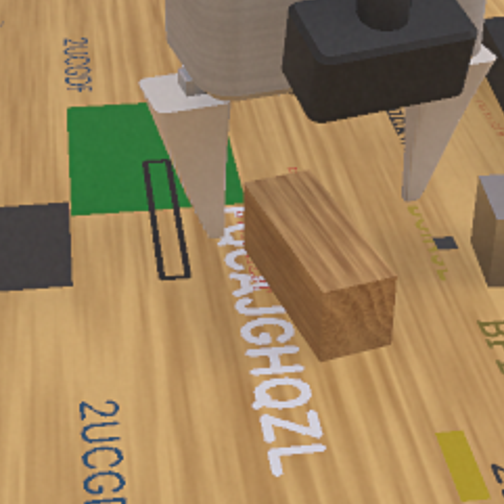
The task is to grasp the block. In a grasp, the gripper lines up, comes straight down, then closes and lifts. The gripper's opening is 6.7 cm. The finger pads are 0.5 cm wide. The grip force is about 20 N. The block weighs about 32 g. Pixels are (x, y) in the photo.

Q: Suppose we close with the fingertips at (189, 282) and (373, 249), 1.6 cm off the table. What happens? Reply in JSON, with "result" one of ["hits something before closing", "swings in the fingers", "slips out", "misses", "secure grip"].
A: {"result": "secure grip"}
